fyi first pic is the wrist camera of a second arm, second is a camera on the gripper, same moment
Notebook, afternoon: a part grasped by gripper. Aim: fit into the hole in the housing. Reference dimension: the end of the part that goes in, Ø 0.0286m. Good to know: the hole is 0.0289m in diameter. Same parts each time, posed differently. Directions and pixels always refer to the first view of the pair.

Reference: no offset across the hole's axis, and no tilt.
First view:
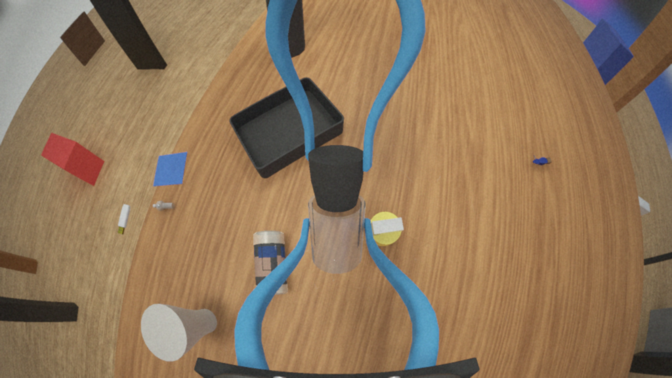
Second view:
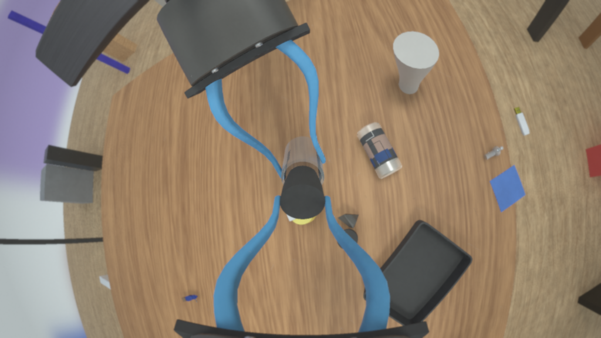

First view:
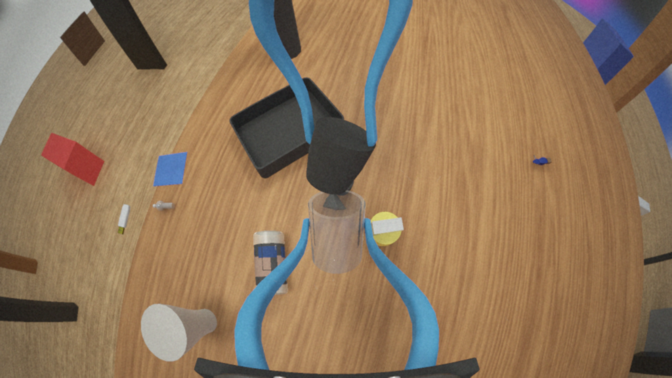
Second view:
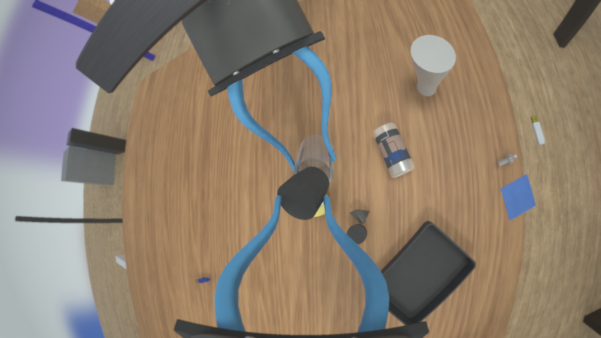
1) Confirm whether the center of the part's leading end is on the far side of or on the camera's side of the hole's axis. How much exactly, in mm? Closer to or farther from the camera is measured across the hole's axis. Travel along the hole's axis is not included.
5 mm to the camera's side
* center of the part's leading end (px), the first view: (327, 179)
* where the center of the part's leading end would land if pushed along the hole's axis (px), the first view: (327, 207)

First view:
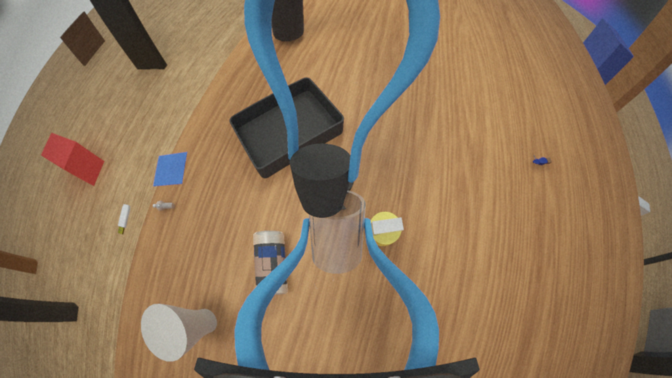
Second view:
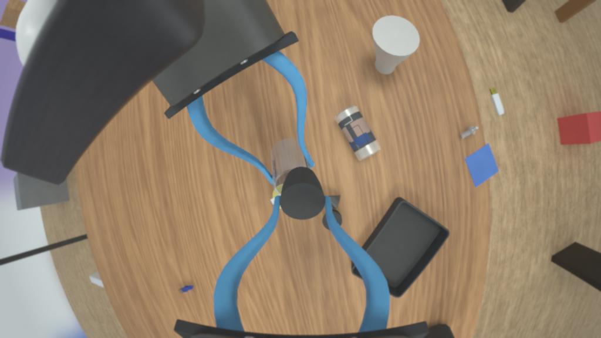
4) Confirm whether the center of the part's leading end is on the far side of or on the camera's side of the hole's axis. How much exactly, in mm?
4 mm to the camera's side
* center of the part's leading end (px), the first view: (322, 202)
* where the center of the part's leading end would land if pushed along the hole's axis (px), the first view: (322, 206)

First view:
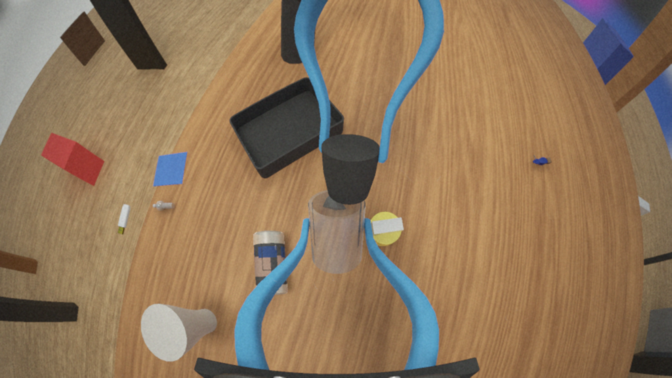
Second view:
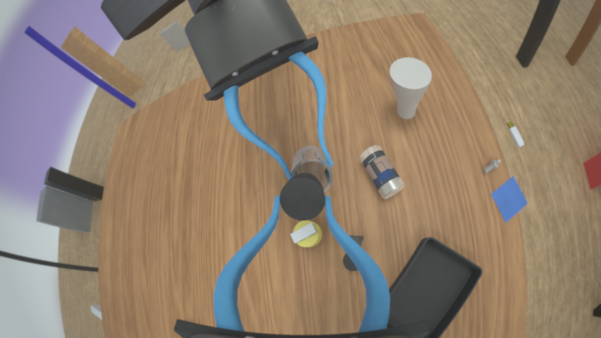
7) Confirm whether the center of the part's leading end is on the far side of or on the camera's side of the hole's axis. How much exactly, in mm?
2 mm to the far side
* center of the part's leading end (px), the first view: (348, 191)
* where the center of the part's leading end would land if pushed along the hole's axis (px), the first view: (348, 201)
